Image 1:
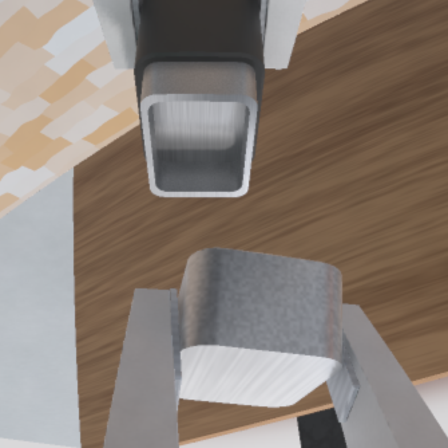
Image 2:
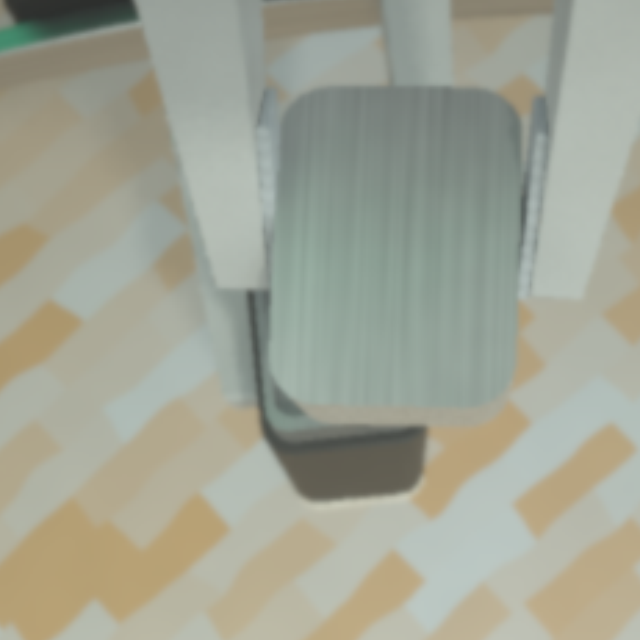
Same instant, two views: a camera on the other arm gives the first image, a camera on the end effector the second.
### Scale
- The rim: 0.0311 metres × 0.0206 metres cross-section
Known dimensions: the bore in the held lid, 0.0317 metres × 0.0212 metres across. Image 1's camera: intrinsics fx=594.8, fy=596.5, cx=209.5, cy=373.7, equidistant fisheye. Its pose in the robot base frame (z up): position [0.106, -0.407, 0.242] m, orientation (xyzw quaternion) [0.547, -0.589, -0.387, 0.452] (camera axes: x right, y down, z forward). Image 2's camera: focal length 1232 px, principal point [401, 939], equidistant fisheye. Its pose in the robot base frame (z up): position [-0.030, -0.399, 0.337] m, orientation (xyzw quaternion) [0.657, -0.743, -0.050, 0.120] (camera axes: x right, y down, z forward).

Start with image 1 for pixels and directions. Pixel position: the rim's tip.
[198, 150]
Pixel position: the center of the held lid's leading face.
[249, 297]
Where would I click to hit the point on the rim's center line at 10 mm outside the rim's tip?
[198, 192]
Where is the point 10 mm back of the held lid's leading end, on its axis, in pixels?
[246, 351]
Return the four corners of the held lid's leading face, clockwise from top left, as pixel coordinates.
[192, 242], [351, 265], [289, 336], [170, 322]
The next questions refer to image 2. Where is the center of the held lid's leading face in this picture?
[404, 276]
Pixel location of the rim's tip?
[332, 316]
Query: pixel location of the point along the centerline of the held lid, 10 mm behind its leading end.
[399, 253]
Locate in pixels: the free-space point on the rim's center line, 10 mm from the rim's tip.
[328, 295]
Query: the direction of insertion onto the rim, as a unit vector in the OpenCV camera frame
[0.00, -0.22, 0.98]
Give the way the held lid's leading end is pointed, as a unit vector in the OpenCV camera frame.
[0.06, -0.28, 0.96]
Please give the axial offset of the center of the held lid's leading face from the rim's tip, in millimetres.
29.3 mm
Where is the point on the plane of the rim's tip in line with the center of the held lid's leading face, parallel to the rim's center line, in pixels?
[403, 341]
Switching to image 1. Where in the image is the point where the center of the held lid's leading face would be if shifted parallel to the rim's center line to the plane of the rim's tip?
[244, 166]
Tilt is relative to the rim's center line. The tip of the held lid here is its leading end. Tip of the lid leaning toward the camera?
Yes
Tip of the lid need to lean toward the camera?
No
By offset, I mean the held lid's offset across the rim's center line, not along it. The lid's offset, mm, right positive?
8.9 mm
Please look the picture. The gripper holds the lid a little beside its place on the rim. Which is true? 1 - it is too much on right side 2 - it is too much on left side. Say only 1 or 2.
1
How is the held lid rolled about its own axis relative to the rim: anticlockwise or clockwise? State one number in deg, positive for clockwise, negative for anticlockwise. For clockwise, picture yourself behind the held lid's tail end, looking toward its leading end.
8
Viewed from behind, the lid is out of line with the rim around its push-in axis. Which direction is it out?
Clockwise
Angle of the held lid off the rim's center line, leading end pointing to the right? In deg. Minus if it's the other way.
4
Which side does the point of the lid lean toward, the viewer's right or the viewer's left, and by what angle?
The viewer's right, 4°
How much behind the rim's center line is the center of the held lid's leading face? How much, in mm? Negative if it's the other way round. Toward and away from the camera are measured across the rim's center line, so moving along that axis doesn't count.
5.0
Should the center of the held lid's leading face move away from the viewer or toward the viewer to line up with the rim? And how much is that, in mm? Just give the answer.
Toward, 5.0 mm
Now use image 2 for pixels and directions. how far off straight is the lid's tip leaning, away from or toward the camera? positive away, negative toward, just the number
+3°
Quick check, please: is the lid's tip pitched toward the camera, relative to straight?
No
